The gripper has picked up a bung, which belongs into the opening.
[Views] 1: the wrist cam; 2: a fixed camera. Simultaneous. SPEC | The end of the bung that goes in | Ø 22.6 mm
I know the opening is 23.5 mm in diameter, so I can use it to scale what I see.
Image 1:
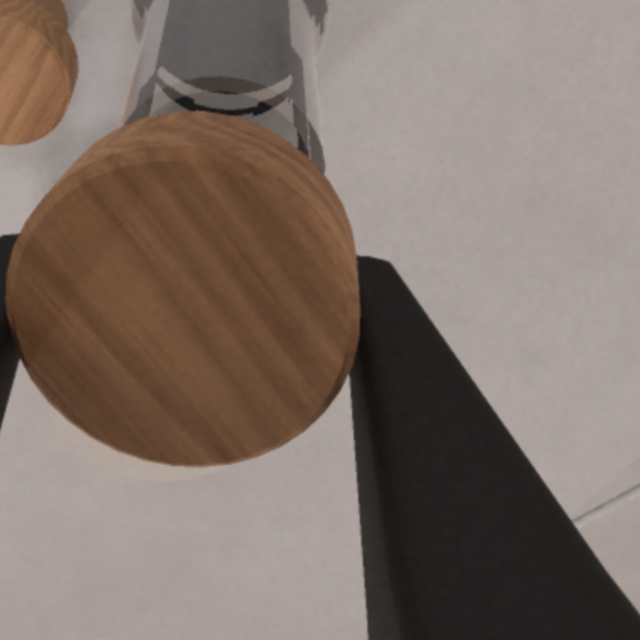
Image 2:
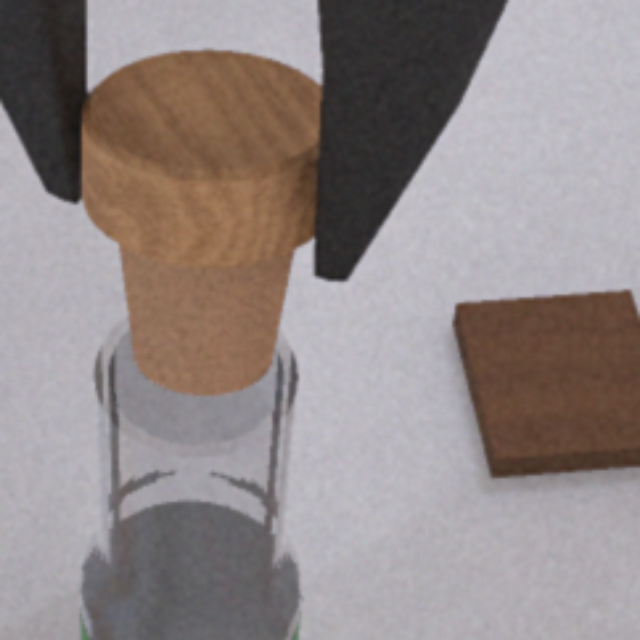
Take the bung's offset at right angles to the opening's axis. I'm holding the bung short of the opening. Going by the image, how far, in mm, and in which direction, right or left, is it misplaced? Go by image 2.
0.8 mm, right

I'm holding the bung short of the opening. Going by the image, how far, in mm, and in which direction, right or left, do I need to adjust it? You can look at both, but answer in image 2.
0.8 mm, left
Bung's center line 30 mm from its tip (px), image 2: (209, 156)
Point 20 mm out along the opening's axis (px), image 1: (210, 271)
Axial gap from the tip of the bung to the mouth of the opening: 4.2 mm
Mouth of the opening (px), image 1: (218, 174)
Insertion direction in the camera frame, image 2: [0.01, 0.65, 0.76]
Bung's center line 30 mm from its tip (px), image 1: (188, 291)

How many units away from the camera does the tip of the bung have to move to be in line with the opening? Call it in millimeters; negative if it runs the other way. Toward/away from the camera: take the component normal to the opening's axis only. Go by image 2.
-0.2
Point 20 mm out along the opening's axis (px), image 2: (198, 275)
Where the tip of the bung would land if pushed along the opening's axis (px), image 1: (223, 171)
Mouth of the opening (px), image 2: (196, 373)
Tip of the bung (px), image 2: (203, 353)

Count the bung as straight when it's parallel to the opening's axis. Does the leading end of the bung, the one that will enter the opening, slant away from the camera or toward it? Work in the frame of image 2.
toward
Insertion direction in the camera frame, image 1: [0.06, -0.64, 0.77]
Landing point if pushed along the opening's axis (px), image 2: (202, 372)
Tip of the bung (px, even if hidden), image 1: (222, 189)

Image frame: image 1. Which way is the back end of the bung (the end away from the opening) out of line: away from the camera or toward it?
Toward it

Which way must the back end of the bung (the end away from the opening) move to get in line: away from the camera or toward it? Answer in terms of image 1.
Away from the camera
